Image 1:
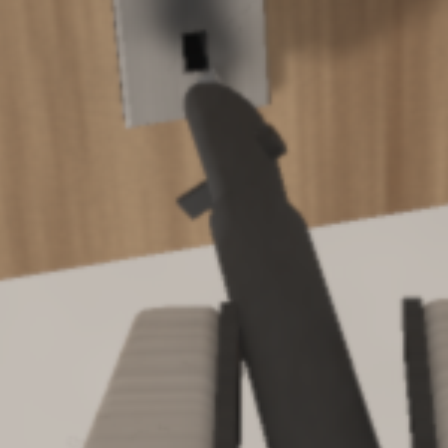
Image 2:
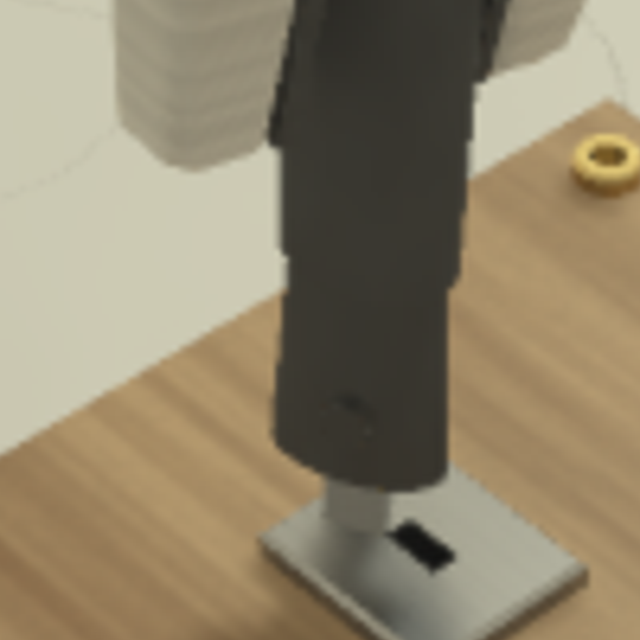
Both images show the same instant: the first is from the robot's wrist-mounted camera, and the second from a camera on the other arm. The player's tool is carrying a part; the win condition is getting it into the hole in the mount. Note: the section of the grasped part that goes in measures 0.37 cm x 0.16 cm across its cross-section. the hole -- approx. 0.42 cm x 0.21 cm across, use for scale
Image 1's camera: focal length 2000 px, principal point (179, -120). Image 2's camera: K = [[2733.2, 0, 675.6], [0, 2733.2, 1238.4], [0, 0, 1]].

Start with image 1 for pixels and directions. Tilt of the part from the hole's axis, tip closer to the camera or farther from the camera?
Farther
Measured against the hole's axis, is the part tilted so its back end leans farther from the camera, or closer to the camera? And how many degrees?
6 degrees closer
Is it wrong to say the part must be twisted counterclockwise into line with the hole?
Yes
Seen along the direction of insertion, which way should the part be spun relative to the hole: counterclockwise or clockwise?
It should be spun clockwise.
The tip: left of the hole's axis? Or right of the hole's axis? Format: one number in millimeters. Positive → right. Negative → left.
0.9
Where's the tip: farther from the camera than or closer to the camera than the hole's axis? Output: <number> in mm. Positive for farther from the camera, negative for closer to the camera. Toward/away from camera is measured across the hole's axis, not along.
4.0
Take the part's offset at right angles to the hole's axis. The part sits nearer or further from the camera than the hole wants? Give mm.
Further, 4.0 mm.
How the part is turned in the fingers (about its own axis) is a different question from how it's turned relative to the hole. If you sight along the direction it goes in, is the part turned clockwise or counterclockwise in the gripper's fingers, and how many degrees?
Counterclockwise, 32 degrees
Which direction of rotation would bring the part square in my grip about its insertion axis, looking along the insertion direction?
Clockwise
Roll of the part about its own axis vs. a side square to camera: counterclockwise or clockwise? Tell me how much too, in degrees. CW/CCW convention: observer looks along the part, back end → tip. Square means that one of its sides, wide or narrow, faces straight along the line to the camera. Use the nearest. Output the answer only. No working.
21 degrees counterclockwise
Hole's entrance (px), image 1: (195, 52)
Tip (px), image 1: (217, 87)
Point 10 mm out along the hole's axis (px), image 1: (218, 131)
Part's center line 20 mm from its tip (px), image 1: (262, 238)
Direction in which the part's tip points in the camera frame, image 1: [-0.15, -0.46, 0.87]
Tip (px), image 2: (356, 519)
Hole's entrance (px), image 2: (422, 546)
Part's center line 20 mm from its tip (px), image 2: (369, 243)
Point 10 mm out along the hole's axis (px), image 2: (417, 409)
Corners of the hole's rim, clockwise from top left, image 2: (383, 535), (411, 517), (460, 556), (433, 574)
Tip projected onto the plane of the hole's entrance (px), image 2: (356, 523)
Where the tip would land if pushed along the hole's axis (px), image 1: (216, 85)
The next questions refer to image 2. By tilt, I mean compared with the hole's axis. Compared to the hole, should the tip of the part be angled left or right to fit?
Right.
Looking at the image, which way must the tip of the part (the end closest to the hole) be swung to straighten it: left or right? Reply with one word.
right
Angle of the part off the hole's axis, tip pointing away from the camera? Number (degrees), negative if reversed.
3
